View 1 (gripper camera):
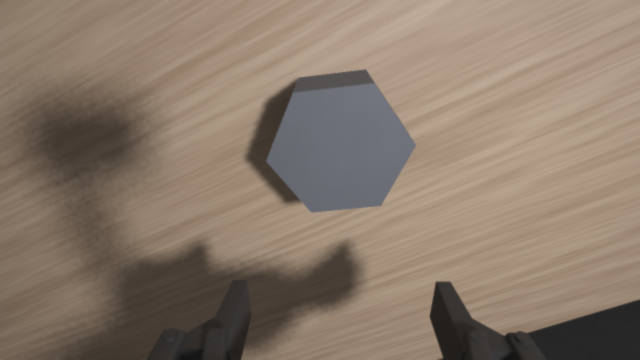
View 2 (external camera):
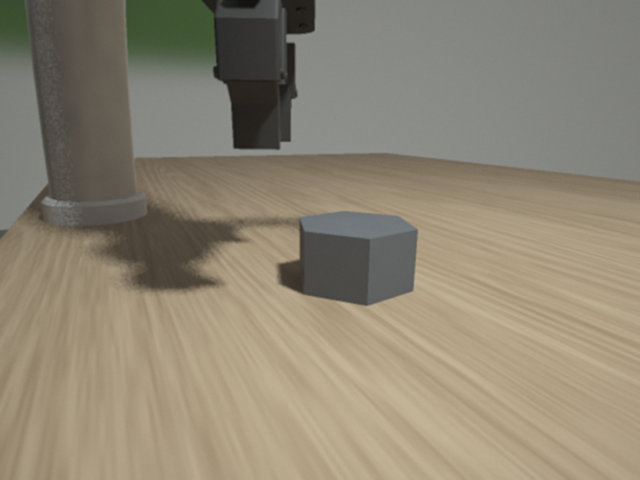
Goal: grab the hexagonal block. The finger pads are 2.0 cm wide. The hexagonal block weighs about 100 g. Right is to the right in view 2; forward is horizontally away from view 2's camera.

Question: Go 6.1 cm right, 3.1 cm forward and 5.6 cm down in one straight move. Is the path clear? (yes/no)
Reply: no
